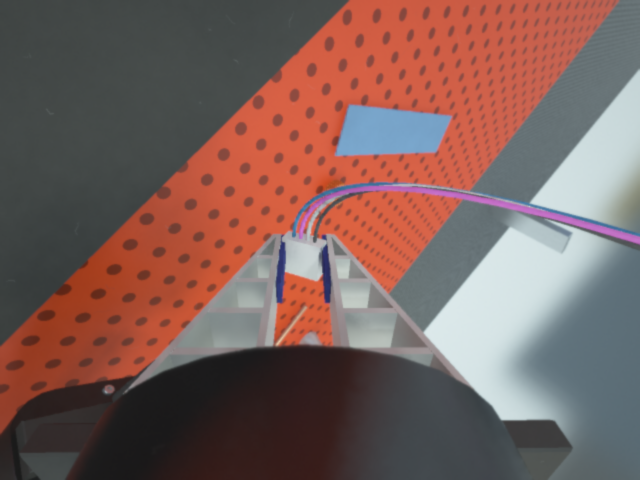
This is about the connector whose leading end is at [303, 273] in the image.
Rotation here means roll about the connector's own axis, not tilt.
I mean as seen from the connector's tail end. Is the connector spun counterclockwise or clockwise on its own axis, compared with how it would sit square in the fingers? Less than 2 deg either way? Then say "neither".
Clockwise
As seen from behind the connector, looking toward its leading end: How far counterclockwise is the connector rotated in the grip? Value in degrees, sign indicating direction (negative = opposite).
-25
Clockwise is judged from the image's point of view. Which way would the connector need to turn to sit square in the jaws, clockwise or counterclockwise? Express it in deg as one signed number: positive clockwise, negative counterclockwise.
-25
